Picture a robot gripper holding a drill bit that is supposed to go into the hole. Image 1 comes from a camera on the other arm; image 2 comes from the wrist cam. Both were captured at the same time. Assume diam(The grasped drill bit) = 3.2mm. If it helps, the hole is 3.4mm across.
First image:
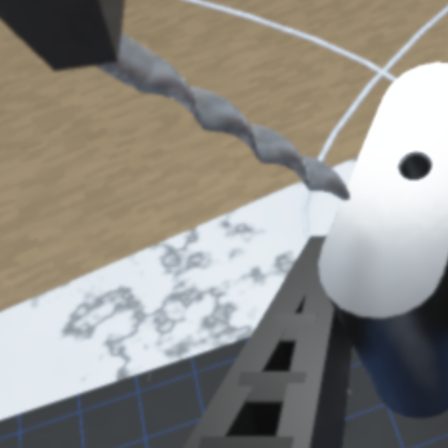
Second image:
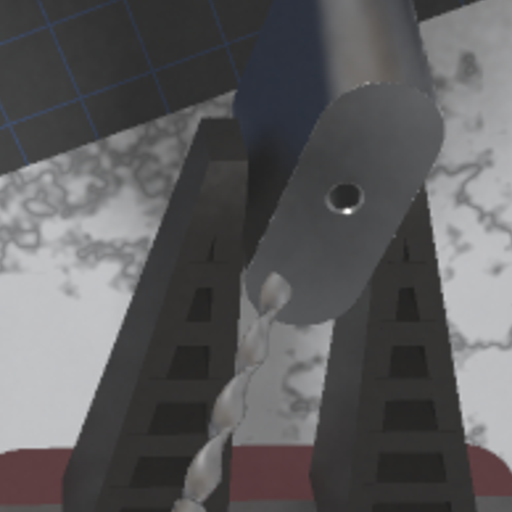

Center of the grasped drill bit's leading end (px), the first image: [340, 191]
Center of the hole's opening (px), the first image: [415, 165]
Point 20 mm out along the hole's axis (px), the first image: [387, 54]
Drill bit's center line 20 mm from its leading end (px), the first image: [217, 115]
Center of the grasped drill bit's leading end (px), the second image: [280, 282]
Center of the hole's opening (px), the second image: [345, 198]
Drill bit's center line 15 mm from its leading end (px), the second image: [237, 390]
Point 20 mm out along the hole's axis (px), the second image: [366, 327]
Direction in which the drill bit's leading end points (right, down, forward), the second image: [0.30, -0.78, 0.55]
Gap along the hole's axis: 6 mm
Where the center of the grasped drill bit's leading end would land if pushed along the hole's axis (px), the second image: [276, 246]
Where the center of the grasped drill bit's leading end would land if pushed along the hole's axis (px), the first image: [351, 219]

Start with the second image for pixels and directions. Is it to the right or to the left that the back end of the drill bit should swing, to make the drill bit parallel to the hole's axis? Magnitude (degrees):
21.2 deg right

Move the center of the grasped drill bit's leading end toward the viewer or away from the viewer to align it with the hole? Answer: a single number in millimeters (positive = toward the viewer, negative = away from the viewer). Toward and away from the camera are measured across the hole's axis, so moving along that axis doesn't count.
5

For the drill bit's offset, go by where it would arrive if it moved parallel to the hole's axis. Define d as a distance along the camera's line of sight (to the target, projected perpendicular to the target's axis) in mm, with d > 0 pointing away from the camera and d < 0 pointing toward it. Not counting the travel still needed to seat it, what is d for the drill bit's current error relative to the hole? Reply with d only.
5

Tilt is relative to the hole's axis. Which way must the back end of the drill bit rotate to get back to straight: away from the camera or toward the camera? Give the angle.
Toward the camera, 4.8°

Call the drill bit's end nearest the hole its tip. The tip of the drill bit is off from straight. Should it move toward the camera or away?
away

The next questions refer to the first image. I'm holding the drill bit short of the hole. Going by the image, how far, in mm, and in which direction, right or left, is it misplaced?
8 mm, left

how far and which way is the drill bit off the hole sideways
8 mm left

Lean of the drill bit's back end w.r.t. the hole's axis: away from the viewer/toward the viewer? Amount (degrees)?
2.5 deg toward

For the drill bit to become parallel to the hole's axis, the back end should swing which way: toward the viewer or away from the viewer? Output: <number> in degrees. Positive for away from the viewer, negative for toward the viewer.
2.5
